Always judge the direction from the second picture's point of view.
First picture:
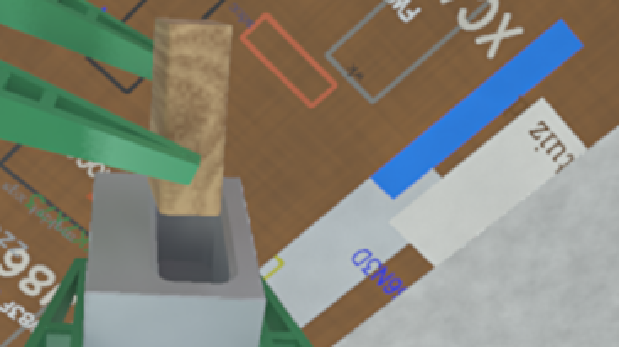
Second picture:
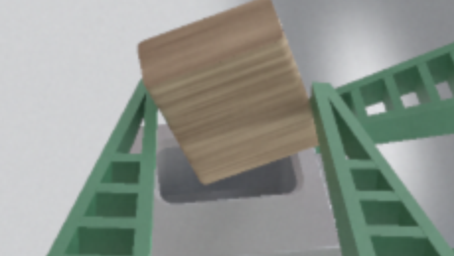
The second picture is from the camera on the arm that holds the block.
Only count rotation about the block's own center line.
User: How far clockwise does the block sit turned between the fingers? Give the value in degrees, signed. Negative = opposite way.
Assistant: -12
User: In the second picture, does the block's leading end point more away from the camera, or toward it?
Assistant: away
